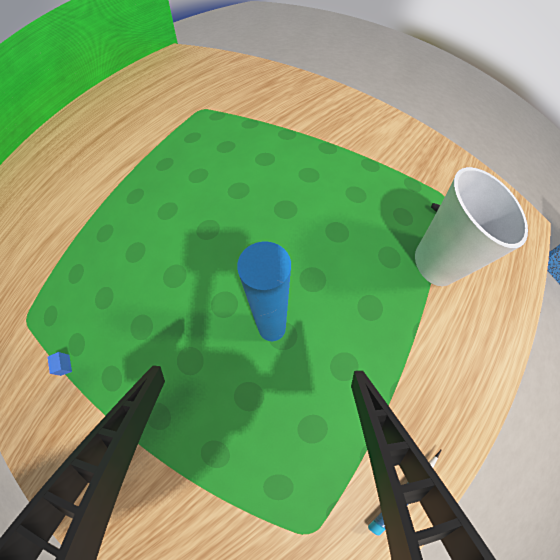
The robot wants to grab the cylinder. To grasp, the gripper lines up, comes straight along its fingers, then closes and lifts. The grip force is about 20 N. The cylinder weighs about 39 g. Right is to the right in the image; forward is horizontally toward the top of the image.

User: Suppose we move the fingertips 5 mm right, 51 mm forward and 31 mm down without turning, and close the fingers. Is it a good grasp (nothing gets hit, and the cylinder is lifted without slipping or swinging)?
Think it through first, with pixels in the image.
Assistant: Open fingertips: [198, 296] and [342, 297]
Their height above the table: 58 mm
Way in: clear.
The fingers overlap it by 29 mm from their tips.
Width at the pads: 21 mm
Once gripped, the pads press on it head-on.
Weight: about 39 g
Center of mass: [269, 306]
The pads can hold that.
Answer: Yes
